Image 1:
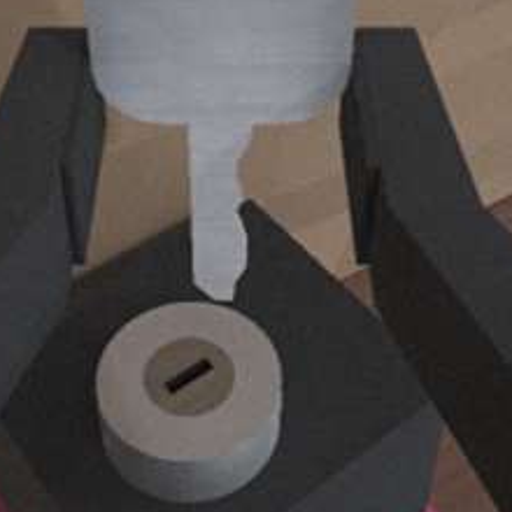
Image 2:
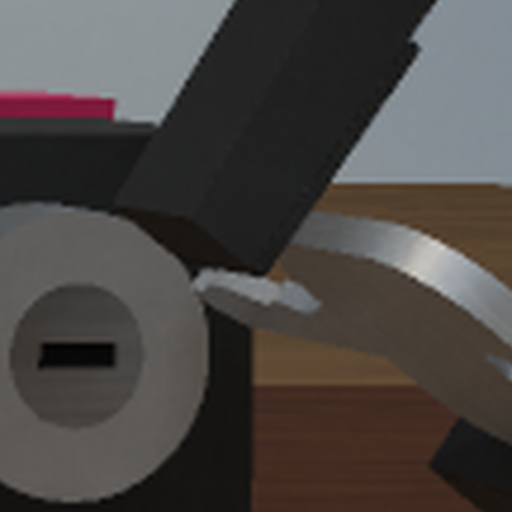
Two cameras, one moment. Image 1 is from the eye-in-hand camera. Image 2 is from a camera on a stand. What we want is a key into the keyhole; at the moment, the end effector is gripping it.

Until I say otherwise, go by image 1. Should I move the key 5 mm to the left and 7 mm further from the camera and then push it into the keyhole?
Not yet. Twist the key 37 deg anticlockwise, as seen from its rear end. Then make that move, and slide it straight in.
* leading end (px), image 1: [223, 293]
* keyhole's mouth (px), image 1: [188, 375]
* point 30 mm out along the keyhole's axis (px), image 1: [182, 226]
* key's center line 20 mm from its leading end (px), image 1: [222, 172]
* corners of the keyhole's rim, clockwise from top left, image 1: [162, 383], [205, 356], [214, 367], [171, 395]
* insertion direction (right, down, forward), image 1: [0.00, 0.81, 0.59]
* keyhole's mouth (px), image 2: [77, 356]
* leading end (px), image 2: [205, 287]
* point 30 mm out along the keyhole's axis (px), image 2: [227, 399]
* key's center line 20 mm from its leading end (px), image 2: [321, 311]
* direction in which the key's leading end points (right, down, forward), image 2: [-0.33, 0.05, 0.94]
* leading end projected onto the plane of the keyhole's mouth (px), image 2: [78, 259]
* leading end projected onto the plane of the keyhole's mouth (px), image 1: [225, 419]
